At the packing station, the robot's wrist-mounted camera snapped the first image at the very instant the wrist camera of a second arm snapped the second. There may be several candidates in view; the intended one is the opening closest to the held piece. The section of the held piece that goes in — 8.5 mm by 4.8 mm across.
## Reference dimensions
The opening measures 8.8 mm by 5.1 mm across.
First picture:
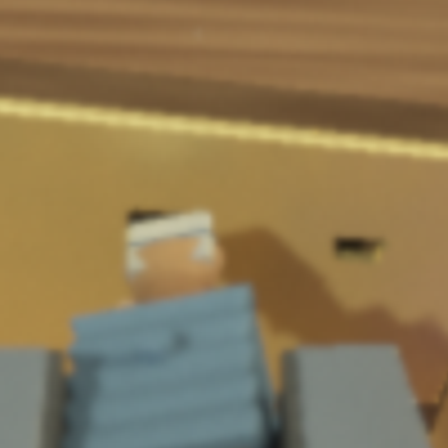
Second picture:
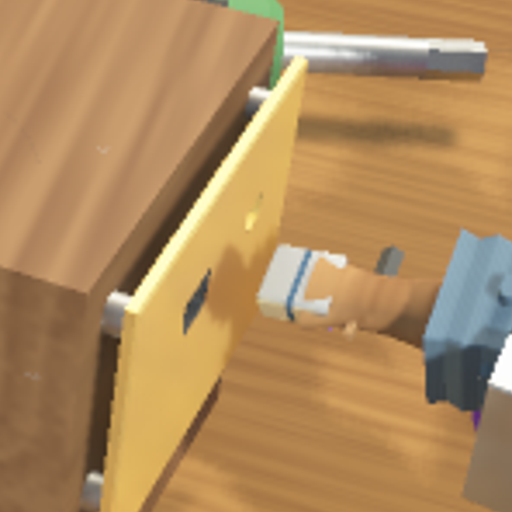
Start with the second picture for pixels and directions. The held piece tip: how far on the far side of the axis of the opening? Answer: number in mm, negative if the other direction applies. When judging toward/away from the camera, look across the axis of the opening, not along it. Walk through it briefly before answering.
The second picture: tip at [269, 282], opening at [196, 303]
The first picture: tip at [173, 236], opening at [167, 232]
Let g be the gap along the axis, d the offset away from the second picture's camera, and s the offset downward in the second picture
s ≈ -5.0 mm
In the second picture it looks 7.4 mm out along the axis: 0.98 g + 0.21 d = 7.4
In the first picture it looks 0.6 mm across the axis (right is positive): 0.73 d - 0.69 s = 0.6
Solving: g = 8.4 mm, d = -3.9 mm
Final answer: -3.9
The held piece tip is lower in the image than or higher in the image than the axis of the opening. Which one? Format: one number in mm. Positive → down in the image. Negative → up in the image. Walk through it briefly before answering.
Tip at [269, 282], opening at [196, 303]
Gap along the axis ≈ 8.3 mm
Pushed straight in, it lands at [202, 262]
Its miss has a component of 41.7 px up in the image
Scale that way ≈ 8.31 px/mm
Offset = 41.7 / 8.31 = 5.0 mm
Final answer: -5.0
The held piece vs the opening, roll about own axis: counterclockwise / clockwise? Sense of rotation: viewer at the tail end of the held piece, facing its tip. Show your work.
Across its tip, its midline runs from [258, 310] to [280, 254]
Matched to the opening, that would run from [257, 301] to [280, 263]
So it's rolled about 19° counterclockwise
Final answer: Counterclockwise
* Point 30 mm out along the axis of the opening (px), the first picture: [163, 436]
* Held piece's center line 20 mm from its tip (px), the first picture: [174, 357]
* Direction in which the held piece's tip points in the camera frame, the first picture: [-0.04, -0.48, 0.88]
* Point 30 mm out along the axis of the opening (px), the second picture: [441, 379]
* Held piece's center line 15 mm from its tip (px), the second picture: [396, 307]
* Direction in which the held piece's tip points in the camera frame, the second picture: [-0.86, -0.20, 0.47]
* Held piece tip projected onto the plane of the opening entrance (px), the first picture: [173, 187]
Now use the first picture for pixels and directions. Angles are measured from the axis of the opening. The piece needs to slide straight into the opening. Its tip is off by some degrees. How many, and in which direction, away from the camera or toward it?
7 degrees, away from the camera.
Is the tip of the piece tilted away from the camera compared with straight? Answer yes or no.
yes
